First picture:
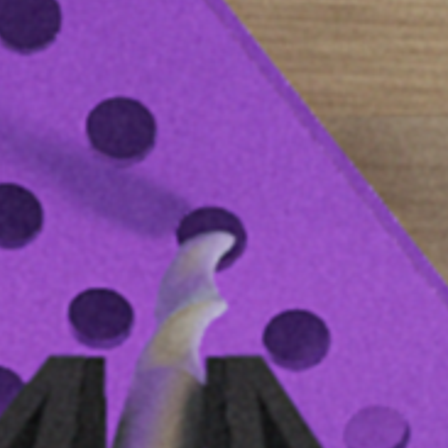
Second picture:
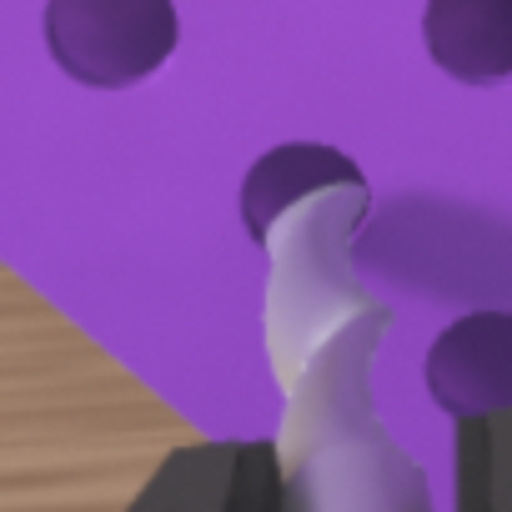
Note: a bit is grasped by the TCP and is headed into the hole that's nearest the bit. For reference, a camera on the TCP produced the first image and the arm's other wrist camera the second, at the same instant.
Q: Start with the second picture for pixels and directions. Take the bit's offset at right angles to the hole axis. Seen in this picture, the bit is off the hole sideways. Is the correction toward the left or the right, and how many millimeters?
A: Toward the left, 0.8 mm
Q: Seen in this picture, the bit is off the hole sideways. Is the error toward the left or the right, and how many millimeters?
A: Toward the right, 0.8 mm
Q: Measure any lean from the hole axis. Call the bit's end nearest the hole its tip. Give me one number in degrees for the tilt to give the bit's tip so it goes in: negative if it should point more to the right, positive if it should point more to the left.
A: -6°
